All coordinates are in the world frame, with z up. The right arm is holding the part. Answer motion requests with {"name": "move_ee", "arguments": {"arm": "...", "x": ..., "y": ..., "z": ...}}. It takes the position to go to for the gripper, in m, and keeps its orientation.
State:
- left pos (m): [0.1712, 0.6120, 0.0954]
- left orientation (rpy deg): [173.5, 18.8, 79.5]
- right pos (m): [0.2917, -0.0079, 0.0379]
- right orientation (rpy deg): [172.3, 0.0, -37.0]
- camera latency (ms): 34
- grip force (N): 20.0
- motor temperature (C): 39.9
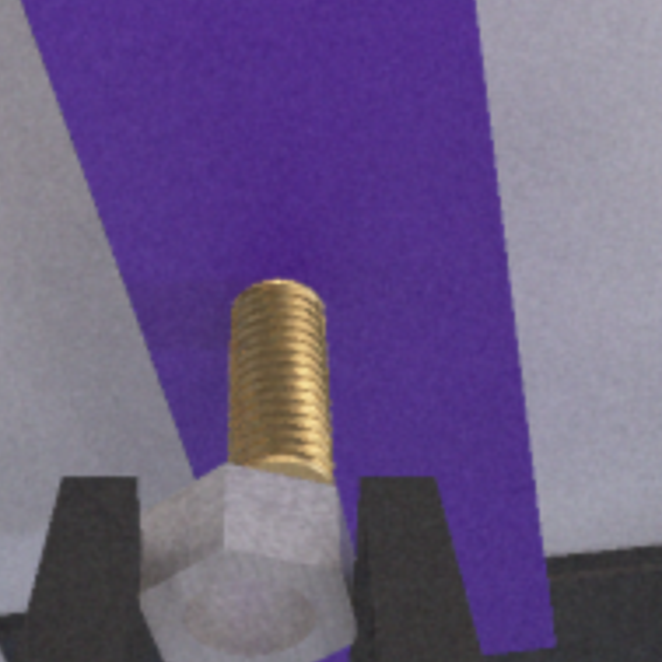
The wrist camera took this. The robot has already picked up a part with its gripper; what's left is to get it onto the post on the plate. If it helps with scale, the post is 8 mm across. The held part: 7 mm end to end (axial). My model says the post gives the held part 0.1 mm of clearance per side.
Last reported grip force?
20.0 N
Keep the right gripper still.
{"name": "move_ee", "arguments": {"arm": "right", "x": 0.2917, "y": -0.0079, "z": 0.0379}}
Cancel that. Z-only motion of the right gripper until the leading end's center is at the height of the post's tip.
{"name": "move_ee", "arguments": {"arm": "right", "x": 0.2917, "y": -0.0079, "z": 0.0293}}
